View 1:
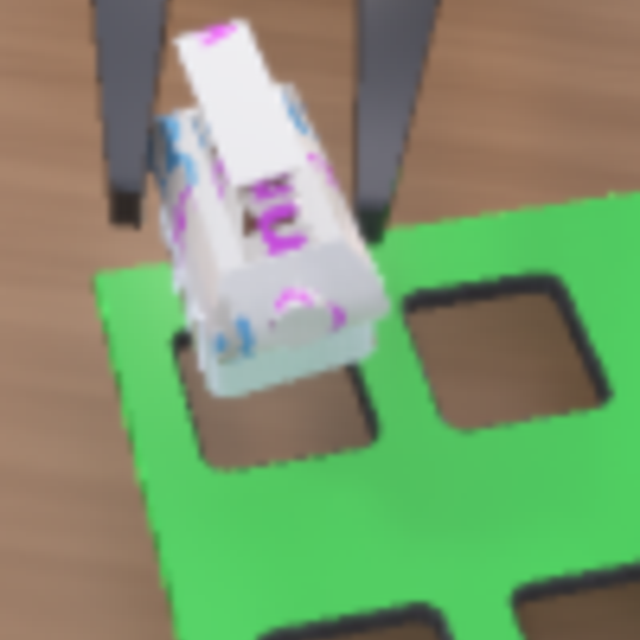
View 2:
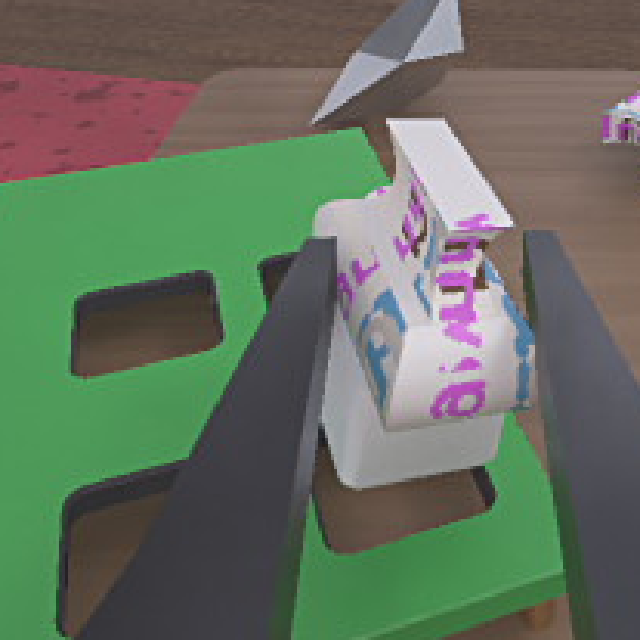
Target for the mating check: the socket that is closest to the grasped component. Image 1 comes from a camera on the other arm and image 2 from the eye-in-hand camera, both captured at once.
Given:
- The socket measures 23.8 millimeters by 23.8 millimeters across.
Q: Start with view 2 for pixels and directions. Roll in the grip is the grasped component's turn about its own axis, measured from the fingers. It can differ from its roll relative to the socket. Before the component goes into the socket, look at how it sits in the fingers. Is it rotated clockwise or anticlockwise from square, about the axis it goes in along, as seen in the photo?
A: It's rotated anticlockwise from square.

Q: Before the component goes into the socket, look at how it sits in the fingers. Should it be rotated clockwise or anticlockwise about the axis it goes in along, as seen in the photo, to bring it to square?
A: It should be rotated clockwise.

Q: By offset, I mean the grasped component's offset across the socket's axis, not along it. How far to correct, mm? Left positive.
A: 0.7 mm

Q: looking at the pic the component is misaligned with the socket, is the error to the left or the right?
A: to the right

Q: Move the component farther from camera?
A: Yes

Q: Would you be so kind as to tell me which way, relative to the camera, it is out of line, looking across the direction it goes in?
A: Toward the camera

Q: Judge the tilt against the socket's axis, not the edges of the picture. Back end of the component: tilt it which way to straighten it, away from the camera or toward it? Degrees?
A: Away from the camera, 2°

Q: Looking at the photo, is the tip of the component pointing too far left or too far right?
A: It's pointing too far left.
